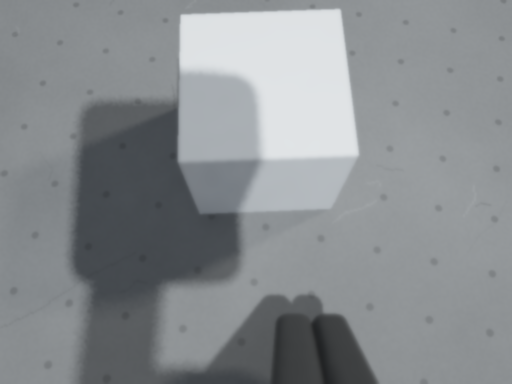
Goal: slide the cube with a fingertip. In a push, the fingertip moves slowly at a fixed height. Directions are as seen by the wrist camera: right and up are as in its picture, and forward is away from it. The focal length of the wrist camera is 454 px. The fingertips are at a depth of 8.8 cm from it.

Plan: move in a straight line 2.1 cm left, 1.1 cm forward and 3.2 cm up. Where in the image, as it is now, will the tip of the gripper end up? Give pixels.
(208, 182)

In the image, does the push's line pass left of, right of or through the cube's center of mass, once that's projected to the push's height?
Left of it

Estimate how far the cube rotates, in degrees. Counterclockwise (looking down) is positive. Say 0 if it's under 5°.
-22
